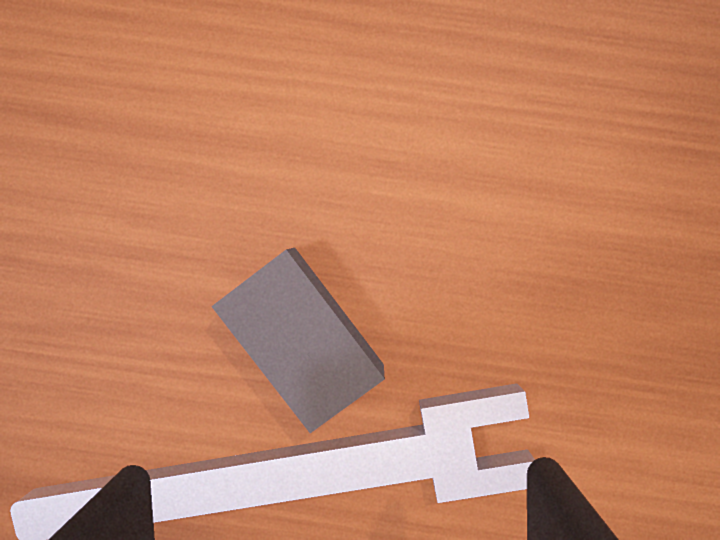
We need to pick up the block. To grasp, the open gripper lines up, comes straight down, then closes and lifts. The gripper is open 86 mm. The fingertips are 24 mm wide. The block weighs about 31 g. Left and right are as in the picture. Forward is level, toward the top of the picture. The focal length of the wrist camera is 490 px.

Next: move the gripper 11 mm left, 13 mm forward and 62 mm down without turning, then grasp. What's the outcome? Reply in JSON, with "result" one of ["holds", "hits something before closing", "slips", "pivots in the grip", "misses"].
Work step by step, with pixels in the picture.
Open fingertips: (199, 378) and (440, 372)
Their height above the table: 14 mm
Way in: clear.
The fingers overlap it by 5 mm from their tips.
Width at the pads: 45 mm
Once gripped, the pads press on it about 10° from head-on.
Weight: about 31 g
Center of mass: (302, 336), 14 mm horizontally from the middle of where it's gripped
The pads can hold that.
Answer: {"result": "holds"}
